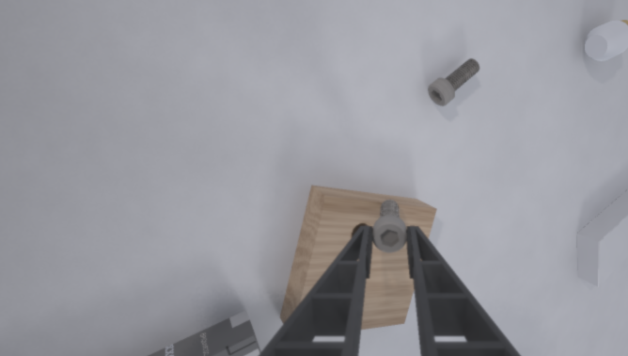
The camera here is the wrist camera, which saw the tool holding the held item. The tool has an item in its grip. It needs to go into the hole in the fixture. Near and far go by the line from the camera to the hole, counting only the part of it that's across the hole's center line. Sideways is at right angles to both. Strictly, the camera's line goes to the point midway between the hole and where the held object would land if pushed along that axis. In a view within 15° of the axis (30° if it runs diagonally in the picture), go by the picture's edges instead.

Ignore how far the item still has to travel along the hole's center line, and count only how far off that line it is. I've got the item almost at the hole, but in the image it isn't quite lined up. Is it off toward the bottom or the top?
top
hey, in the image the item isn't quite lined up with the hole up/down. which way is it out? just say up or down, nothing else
up
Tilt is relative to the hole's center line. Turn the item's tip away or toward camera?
toward
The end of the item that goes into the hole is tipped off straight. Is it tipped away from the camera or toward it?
away
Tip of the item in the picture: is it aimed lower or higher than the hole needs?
higher
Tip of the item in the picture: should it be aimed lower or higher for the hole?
lower
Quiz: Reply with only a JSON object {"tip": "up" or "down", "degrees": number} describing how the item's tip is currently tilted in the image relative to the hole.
{"tip": "up", "degrees": 21.5}
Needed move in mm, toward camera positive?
1.7 mm
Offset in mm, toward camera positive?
-1.7 mm
